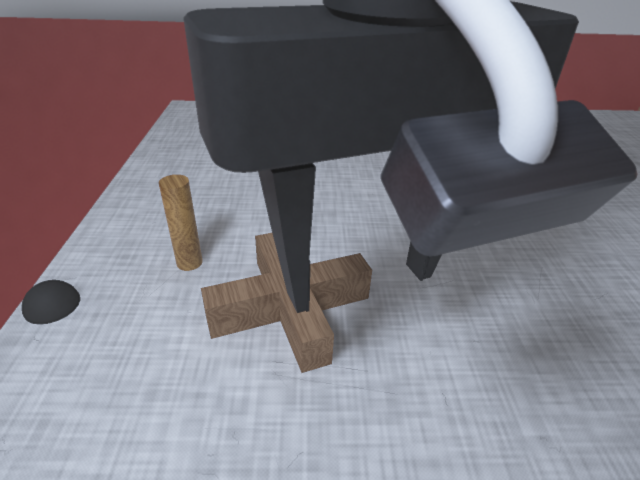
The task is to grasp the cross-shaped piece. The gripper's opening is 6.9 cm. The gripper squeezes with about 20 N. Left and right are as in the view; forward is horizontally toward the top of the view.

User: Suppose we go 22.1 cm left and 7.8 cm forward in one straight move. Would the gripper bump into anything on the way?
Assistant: No.
